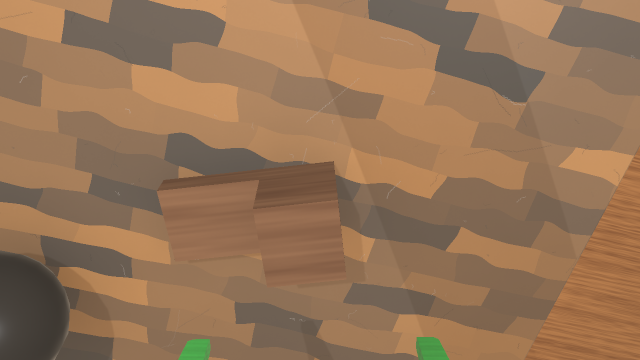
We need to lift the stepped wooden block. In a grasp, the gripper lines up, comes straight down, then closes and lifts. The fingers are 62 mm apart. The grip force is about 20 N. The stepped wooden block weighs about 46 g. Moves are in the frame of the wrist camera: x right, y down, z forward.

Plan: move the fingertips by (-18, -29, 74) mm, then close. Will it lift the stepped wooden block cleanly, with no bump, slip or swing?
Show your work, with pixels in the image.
Open fingertips: (205, 225) and (345, 224)
Their height above the table: 25 mm
Way in: clear.
The fingers overlap it by 17 mm from their tips.
Width at the pads: 34 mm
Once gripped, the pads press on it about 5° from head-on.
Weight: about 46 g
Center of mass: (276, 219), 11 mm horizontally from the middle of where it's gripped
The pads can hold that.
Answer: Yes.

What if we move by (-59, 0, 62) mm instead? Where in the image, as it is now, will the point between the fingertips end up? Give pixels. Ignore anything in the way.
(174, 296)

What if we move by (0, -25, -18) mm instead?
(312, 268)

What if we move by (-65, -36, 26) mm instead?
(127, 216)

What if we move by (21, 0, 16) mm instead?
(377, 327)

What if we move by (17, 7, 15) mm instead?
(366, 350)
